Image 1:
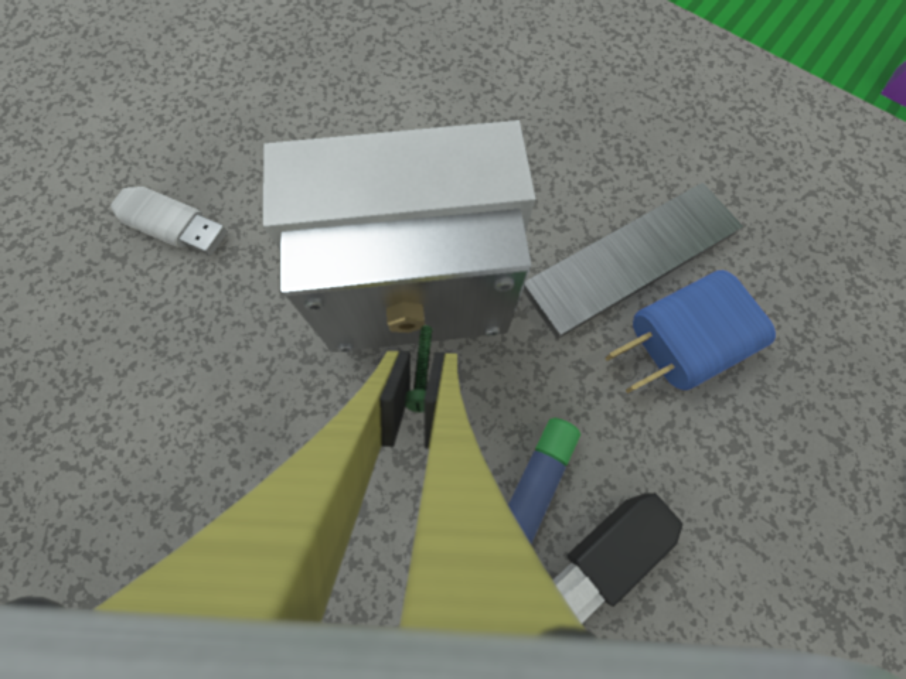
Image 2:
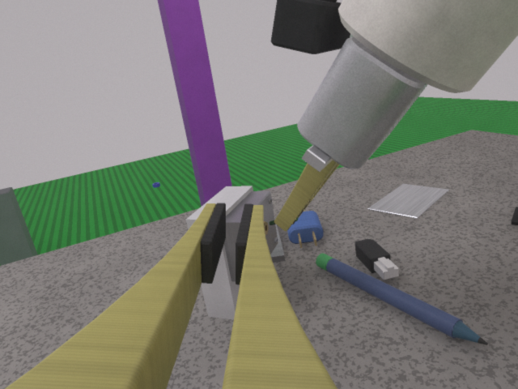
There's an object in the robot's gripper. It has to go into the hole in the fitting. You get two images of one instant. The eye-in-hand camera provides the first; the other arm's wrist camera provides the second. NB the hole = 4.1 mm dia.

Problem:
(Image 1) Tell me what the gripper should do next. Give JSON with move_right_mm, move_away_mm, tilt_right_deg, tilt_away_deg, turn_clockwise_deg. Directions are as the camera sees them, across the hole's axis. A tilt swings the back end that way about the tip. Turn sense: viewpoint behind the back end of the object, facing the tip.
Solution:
{"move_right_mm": -4.6, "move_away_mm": 1.5, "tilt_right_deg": 10, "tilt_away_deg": 19, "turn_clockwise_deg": 0}

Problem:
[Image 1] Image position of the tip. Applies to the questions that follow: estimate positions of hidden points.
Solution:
(426, 328)

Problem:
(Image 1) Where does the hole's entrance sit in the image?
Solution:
(406, 326)

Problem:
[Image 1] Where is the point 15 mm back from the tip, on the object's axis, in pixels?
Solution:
(420, 382)

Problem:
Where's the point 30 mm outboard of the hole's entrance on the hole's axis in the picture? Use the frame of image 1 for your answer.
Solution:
(418, 453)

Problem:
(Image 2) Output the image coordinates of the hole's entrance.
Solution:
(266, 228)

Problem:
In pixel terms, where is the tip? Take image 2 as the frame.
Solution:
(270, 223)

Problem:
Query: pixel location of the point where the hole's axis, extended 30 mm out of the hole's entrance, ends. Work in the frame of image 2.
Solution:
(310, 229)

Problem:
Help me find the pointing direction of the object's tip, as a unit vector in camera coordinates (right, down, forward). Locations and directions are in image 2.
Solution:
[-0.76, 0.25, 0.60]

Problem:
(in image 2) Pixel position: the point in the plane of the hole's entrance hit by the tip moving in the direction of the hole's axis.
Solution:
(268, 223)

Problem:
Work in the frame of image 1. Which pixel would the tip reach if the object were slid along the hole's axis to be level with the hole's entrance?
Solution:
(425, 322)

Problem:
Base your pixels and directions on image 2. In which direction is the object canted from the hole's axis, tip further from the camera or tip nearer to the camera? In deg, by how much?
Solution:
Hard to tell from this view: somewhere between 6.0 degrees nearer and 23.0 degrees further. I'd look again from closer, or from another side.

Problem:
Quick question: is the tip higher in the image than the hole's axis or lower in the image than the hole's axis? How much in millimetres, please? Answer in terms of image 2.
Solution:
3 mm higher
